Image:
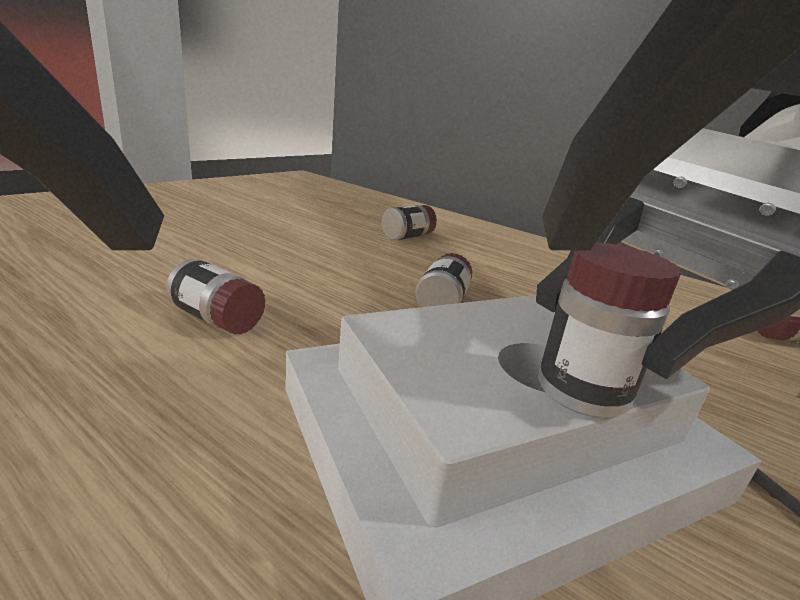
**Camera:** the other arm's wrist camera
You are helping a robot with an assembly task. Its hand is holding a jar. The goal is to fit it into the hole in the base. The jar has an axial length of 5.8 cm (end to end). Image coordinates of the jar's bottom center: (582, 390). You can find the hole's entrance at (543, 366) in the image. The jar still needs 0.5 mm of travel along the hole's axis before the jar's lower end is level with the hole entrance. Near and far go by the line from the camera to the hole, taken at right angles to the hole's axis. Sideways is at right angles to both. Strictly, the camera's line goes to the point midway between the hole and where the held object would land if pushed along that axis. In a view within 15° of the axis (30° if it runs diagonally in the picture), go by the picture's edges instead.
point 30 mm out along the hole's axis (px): (561, 306)
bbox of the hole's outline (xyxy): [498, 343, 591, 394]
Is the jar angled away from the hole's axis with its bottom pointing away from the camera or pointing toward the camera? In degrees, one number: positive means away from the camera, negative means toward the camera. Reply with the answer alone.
1
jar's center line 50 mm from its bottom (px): (619, 280)
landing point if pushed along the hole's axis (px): (582, 391)
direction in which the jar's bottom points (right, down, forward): [-0.10, 0.90, 0.43]
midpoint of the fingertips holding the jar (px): (596, 327)
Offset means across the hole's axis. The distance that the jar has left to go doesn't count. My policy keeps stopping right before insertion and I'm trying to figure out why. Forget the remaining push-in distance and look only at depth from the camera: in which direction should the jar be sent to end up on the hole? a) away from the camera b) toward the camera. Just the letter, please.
a
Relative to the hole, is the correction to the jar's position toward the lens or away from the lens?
Away from the lens
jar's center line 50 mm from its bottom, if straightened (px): (620, 279)
